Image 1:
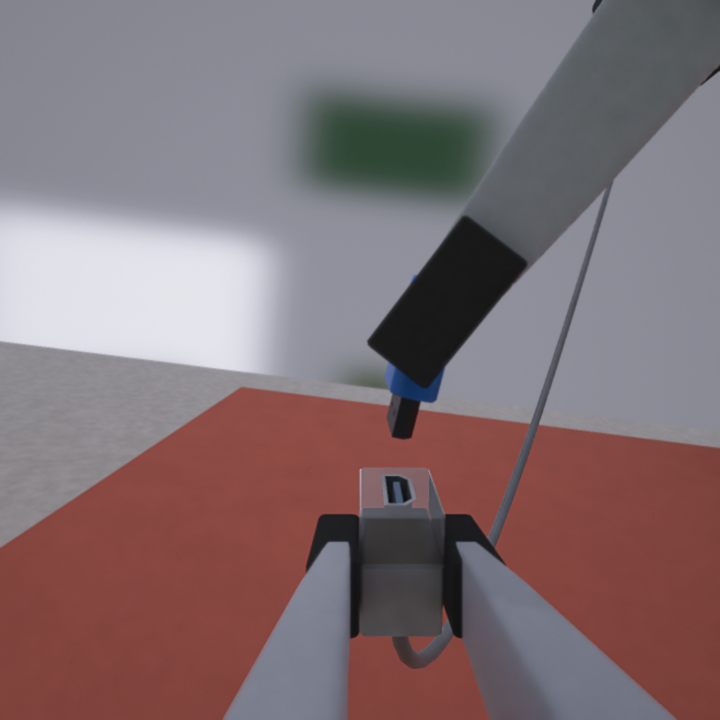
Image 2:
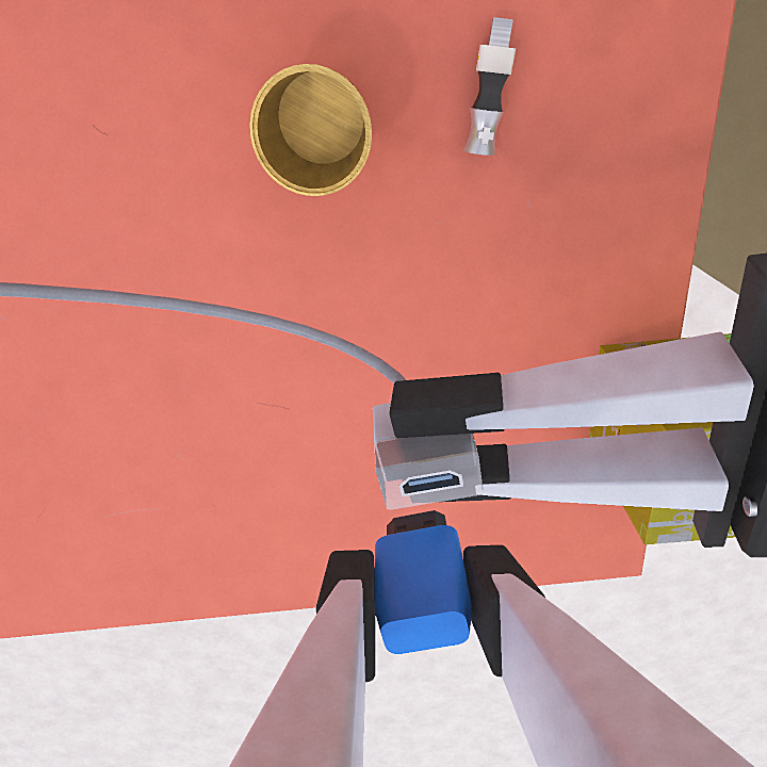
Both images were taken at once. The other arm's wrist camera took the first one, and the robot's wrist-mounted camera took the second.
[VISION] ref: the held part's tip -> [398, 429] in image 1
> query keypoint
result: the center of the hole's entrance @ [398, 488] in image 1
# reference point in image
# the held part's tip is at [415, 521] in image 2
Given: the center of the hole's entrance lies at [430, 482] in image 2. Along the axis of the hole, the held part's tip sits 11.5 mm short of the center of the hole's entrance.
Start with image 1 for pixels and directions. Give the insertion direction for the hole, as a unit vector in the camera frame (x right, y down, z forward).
[0.00, 0.99, 0.16]
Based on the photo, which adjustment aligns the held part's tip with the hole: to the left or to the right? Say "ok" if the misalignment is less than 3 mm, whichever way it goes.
ok
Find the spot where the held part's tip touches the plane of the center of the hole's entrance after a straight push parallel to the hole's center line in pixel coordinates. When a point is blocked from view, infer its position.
[397, 480]
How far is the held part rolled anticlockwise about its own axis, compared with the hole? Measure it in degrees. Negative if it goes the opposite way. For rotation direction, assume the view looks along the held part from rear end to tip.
+2
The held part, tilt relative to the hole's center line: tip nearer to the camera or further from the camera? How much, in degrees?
Nearer, 1 degree
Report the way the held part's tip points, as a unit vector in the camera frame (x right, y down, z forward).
[-0.23, 0.96, 0.16]
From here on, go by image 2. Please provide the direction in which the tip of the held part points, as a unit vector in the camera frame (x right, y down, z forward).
[0.00, -0.41, 0.91]
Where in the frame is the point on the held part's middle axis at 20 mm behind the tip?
[420, 582]
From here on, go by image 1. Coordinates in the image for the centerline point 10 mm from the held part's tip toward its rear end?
[409, 385]
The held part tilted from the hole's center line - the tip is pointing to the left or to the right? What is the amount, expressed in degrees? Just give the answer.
Left, 13 degrees
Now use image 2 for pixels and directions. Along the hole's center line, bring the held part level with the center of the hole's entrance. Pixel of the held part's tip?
[411, 485]
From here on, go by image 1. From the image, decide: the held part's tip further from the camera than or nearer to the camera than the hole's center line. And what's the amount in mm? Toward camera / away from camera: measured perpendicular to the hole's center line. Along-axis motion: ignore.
Further, 4.9 mm
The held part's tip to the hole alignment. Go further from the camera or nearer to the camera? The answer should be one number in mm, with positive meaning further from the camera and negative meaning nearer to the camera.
-4.9
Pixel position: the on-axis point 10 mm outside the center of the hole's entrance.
[398, 443]
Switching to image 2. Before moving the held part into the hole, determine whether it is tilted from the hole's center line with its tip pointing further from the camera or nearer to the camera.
Further
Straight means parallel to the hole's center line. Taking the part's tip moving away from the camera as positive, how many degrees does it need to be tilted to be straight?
-13°
